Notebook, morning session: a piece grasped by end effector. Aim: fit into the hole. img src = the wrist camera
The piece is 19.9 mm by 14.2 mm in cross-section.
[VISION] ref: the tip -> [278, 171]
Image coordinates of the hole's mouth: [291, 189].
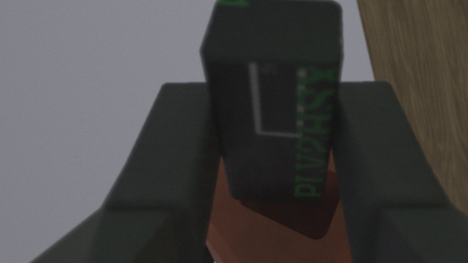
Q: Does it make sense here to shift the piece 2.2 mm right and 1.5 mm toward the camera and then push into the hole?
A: No. Tilt the piece's rear end 4 degrees left and 3 degrees away from the camera, pivoting on its tip. Roll it 21 degrees clockwise, as seen from its rear end. Then make that move, and push it straight in.

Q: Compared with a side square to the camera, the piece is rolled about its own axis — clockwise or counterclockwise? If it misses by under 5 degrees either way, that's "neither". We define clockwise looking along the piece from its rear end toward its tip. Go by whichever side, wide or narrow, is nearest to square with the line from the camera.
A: Clockwise

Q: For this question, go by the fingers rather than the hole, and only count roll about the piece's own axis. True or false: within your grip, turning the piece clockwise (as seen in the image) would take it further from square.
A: True

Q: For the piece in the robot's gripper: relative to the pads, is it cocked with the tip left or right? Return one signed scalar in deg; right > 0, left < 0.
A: 1
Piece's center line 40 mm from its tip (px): [275, 45]
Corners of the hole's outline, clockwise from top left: [266, 144], [348, 177], [322, 244], [234, 201]
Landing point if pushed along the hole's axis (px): [281, 185]
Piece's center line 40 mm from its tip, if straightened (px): [254, 38]
